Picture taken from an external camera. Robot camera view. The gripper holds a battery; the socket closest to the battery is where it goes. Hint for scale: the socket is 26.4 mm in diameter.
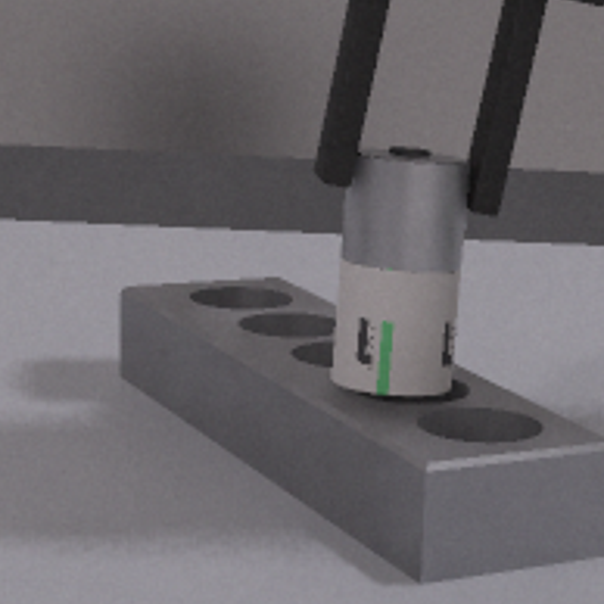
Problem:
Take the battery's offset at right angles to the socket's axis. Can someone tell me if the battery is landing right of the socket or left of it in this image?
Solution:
It's landing left of it.

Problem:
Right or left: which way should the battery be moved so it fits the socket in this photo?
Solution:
right

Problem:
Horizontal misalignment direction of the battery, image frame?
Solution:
left

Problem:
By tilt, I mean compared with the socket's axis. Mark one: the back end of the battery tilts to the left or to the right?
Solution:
right

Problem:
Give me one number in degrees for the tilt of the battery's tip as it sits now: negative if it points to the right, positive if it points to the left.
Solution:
+2°

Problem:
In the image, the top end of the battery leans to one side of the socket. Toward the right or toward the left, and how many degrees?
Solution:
Toward the right, 2°

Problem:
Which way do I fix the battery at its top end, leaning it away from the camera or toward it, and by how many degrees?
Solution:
Toward the camera, 4°

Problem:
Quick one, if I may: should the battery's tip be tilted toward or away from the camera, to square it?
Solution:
Away

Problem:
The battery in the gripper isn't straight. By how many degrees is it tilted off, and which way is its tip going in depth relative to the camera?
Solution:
4°, tip toward the camera
